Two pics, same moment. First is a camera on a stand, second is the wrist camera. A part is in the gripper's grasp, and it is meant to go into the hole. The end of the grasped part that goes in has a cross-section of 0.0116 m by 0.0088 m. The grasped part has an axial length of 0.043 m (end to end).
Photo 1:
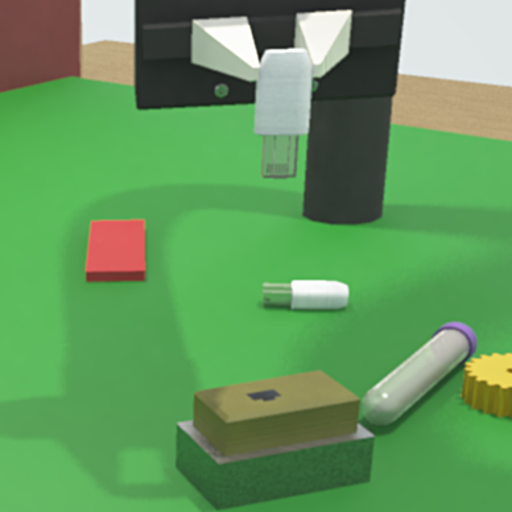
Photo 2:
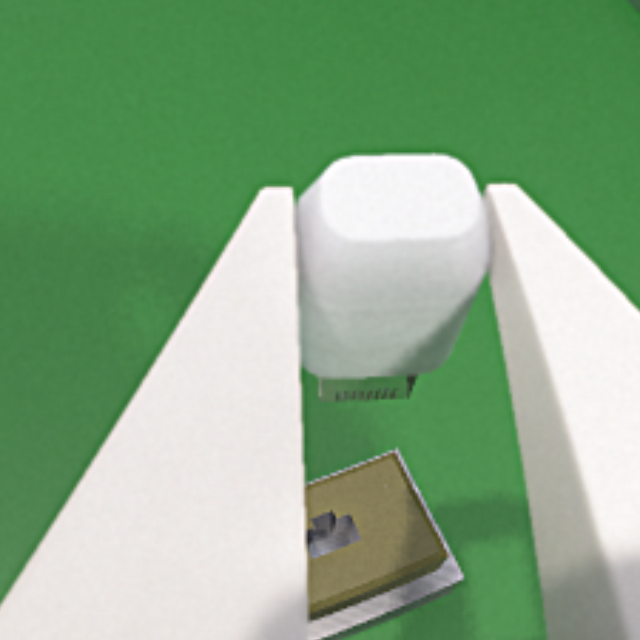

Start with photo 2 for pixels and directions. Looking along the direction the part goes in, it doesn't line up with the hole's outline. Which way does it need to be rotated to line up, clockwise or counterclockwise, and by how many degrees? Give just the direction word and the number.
counterclockwise 21
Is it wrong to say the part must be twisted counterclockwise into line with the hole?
No
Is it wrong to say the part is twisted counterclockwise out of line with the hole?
Yes
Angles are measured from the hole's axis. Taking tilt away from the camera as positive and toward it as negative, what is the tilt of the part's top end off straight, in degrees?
-6°
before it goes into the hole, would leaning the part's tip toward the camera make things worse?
no
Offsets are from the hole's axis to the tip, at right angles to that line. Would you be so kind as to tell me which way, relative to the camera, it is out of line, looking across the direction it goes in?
Toward the camera
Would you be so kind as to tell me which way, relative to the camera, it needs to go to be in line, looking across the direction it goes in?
Away from the camera
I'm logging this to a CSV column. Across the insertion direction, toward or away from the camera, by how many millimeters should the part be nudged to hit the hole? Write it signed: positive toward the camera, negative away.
-1
